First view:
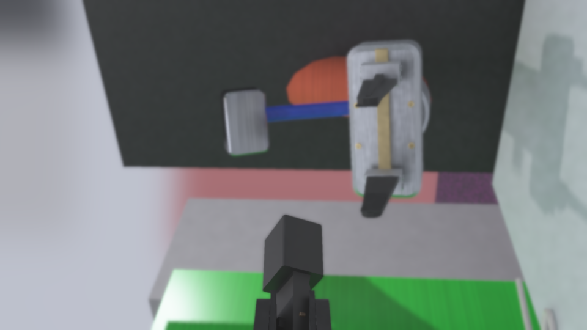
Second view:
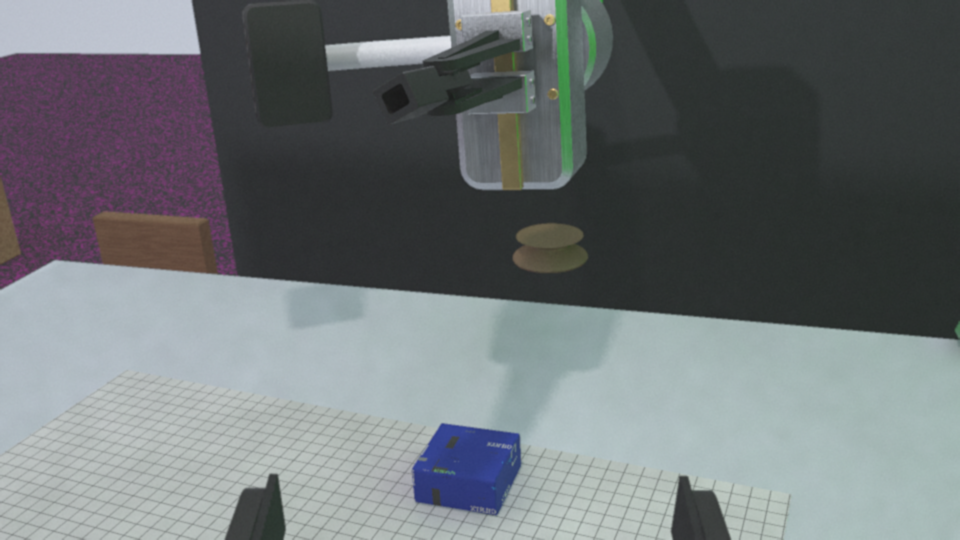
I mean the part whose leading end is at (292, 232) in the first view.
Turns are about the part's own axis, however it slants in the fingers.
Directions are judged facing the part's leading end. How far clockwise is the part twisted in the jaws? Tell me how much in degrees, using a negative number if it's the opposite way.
-25
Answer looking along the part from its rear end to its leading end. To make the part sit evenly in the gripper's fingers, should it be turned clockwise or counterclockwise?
counterclockwise
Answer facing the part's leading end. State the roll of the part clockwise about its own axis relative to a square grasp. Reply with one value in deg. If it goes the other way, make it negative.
-25
